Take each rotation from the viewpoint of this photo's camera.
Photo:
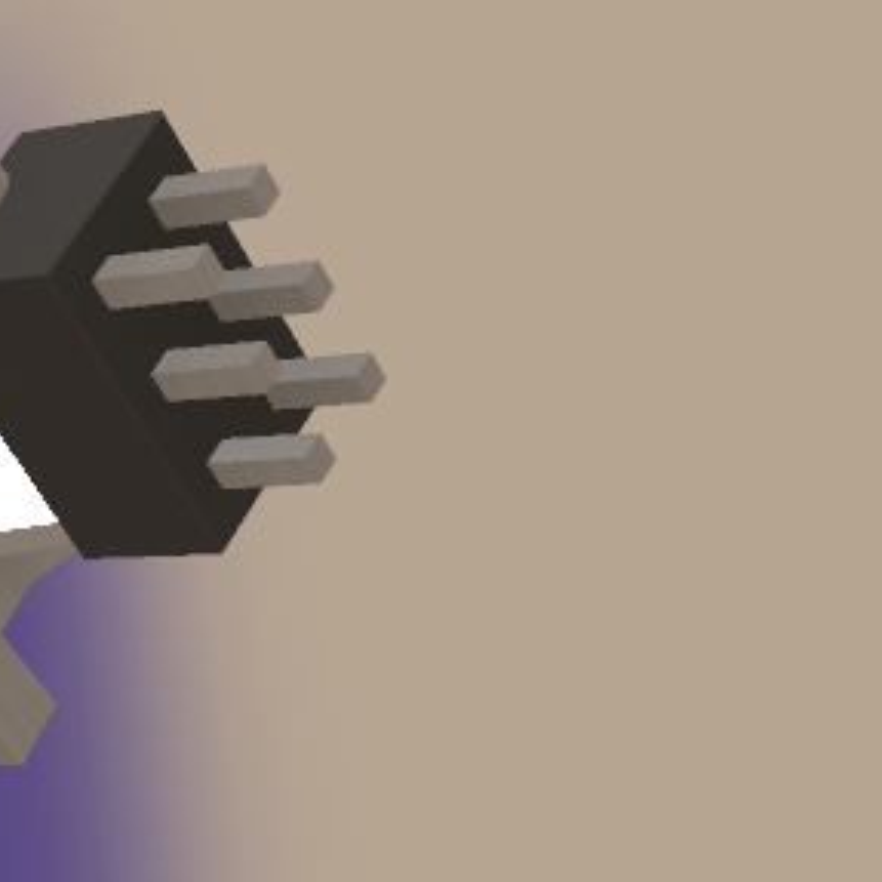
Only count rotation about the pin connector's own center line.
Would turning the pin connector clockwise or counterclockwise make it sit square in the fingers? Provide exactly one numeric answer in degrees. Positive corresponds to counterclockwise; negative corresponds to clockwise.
2.6
